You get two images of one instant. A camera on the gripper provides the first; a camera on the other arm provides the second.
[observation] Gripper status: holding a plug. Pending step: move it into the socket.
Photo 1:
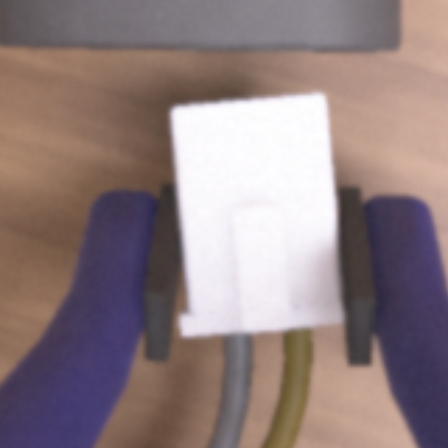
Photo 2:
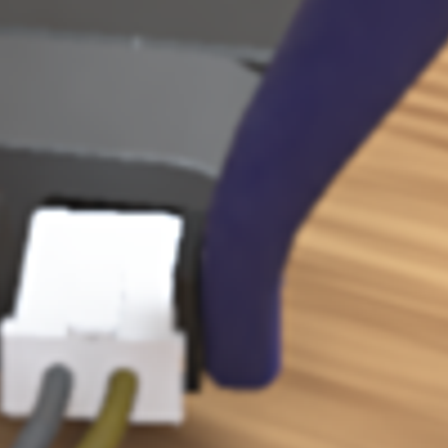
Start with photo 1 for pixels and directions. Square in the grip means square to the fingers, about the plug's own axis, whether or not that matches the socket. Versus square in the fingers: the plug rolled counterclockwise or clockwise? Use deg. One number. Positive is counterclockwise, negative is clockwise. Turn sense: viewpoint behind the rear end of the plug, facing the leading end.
0
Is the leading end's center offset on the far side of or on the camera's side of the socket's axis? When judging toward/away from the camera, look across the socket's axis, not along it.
camera's side
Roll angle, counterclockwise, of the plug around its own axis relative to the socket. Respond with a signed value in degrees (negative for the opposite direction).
0
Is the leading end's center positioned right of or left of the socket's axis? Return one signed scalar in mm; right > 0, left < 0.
0.0
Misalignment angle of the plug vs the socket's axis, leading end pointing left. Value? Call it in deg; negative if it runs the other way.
6
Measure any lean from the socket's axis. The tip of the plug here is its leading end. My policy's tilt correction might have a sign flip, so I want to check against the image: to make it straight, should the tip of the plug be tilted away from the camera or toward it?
The tip should be tilted toward the camera.
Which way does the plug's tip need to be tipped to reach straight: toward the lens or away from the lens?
Toward the lens, by 4°.
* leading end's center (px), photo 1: (247, 102)
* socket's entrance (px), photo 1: (248, 49)
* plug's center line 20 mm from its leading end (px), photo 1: (265, 302)
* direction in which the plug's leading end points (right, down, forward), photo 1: [-0.09, -1.00, 0.02]
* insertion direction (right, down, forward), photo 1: [0.01, -1.00, -0.05]
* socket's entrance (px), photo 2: (118, 239)
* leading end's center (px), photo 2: (109, 251)
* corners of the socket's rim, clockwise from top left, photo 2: (42, 194), (196, 209), (193, 284), (43, 268)
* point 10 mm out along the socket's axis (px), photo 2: (100, 297)
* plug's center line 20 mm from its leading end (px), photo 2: (93, 365)
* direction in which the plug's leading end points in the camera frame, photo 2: [0.11, -0.60, 0.79]
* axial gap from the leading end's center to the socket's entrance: 5.3 mm
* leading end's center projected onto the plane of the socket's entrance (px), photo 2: (119, 221)
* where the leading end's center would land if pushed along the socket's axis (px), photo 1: (248, 49)
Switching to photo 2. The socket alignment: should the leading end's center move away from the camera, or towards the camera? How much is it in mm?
away, 2.2 mm
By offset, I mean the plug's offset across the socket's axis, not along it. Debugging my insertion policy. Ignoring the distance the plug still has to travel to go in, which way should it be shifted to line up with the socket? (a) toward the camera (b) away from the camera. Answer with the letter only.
b
